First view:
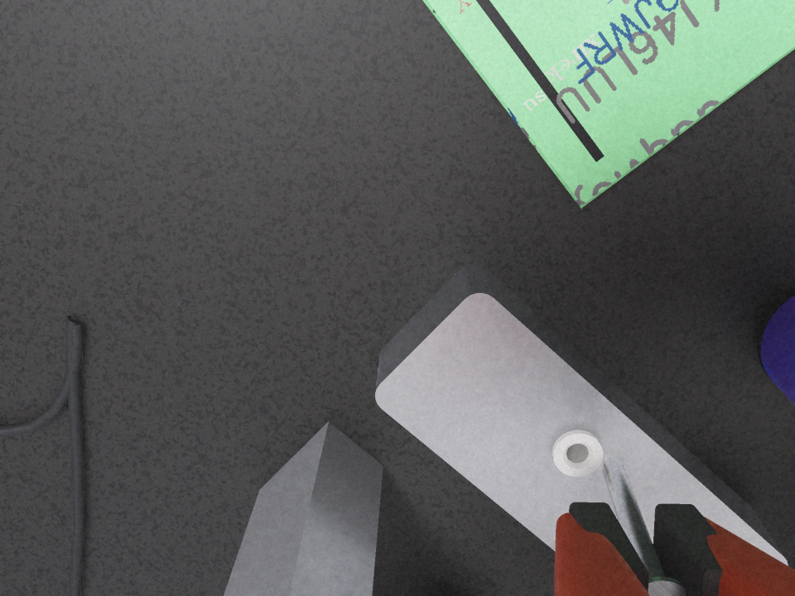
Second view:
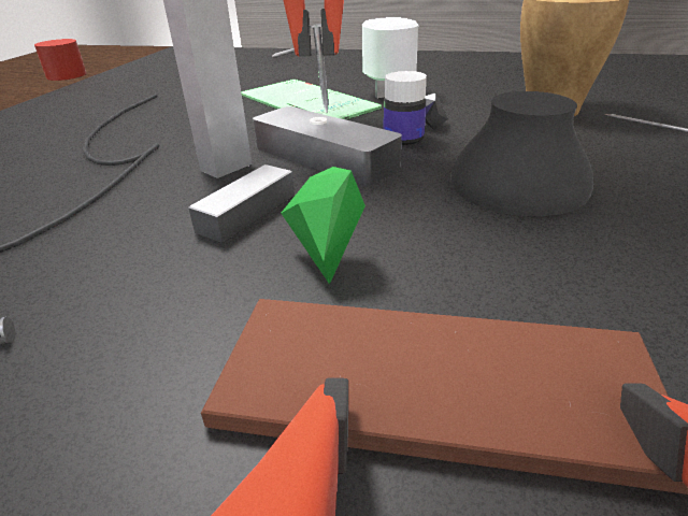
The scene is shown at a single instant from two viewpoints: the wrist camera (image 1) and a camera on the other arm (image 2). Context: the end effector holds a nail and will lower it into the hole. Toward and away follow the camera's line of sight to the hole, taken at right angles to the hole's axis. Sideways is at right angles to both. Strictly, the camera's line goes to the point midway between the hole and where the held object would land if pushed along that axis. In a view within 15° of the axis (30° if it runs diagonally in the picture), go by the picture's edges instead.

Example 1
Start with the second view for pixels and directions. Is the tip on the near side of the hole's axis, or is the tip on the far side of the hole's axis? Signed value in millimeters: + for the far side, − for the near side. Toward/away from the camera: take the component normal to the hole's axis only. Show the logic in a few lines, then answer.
The second view: tip at (326, 113), hole at (318, 119)
The first view: tip at (608, 455), hole at (578, 455)
Let g be the gap along the axis, d the offset away from the second view's camera, and s the offset to the right in the second view
s ≈ 5.2 mm
In the second view it looks 3.1 mm out along the axis: 0.95 g + 0.31 d = 3.1
In the first view it looks 1.6 mm out along the axis: 0.53 g - 0.81 d + 0.27 s = 1.6
Solving: g = 2.8 mm, d = 1.6 mm
Answer: 1.6

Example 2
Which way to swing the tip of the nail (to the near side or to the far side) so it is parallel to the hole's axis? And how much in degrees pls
far side, 4 degrees

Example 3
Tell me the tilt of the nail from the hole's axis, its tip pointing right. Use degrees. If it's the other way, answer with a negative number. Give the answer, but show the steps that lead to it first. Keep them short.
Tip at (326, 113)
30 mm back along its center line: (320, 59)
If it were straight, that would be at (323, 59)
The difference has a component of 3.4 px left
At about 1.8 px/mm, that's 3.4 / 1.8 = 1.9 mm
Its back end leans asin(1.9 / 30) = 4° that way, so its tip points right
Answer: 4

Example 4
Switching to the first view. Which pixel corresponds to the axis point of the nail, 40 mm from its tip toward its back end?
(650, 576)

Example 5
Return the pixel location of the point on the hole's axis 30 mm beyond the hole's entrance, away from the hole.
(611, 549)

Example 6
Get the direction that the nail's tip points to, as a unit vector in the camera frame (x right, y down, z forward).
[0.09, -0.26, 0.96]

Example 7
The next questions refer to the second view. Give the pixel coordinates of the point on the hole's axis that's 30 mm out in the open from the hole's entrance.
(314, 66)

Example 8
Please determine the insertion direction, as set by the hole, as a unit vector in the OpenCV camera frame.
[0.04, 0.83, 0.56]

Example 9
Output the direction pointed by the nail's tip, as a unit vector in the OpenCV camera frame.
[0.10, 0.86, 0.50]

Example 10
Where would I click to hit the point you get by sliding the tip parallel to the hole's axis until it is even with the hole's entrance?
(327, 118)

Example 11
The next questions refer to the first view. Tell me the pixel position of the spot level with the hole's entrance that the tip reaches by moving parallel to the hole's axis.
(605, 447)
